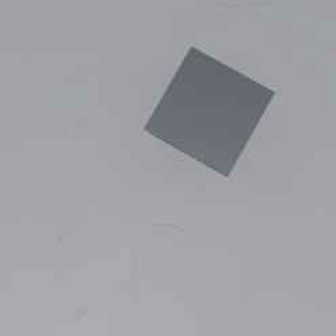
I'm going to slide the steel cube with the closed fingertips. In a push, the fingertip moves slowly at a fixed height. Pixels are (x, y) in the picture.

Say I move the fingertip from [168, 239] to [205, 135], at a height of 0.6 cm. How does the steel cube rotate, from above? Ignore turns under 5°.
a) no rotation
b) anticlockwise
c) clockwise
a
